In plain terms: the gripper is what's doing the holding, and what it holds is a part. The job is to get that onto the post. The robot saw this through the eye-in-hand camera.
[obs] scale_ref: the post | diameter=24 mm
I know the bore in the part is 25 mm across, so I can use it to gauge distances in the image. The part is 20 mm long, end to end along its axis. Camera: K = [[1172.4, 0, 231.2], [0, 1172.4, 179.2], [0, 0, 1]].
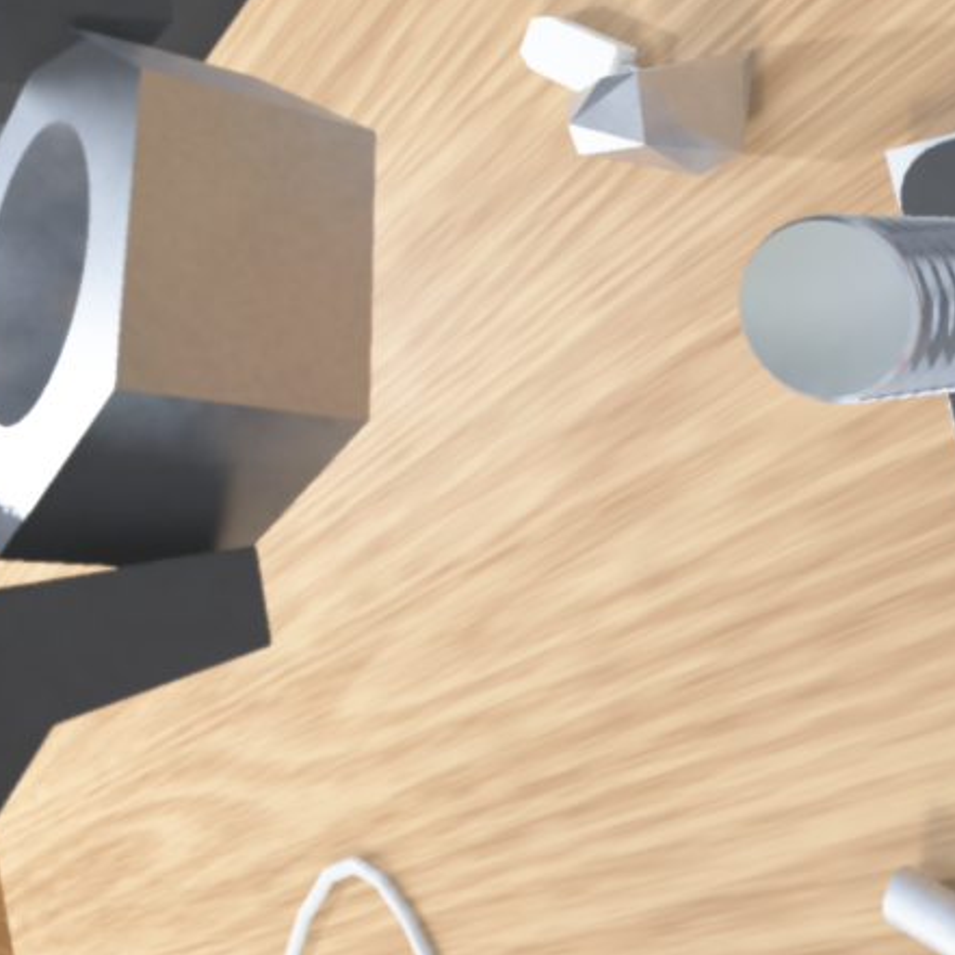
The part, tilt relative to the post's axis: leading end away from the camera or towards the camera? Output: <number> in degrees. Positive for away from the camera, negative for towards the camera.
-4.7
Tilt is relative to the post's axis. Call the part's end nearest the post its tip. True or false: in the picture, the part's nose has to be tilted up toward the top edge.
True
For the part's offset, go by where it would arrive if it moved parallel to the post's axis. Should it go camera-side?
Yes.
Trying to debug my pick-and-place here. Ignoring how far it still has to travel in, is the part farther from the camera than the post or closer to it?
Farther
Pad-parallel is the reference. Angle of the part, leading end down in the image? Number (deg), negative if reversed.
10.9
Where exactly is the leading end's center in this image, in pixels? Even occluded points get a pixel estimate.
(246, 309)
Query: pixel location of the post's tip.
(819, 308)
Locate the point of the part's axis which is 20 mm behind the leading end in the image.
(32, 272)
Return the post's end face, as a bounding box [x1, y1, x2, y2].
[740, 221, 910, 397]
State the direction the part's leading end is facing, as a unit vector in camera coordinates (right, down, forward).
[0.87, 0.20, 0.45]
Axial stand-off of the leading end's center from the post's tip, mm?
82 mm
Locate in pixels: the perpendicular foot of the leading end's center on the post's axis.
(278, 329)
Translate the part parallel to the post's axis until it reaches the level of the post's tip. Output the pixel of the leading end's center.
(782, 294)
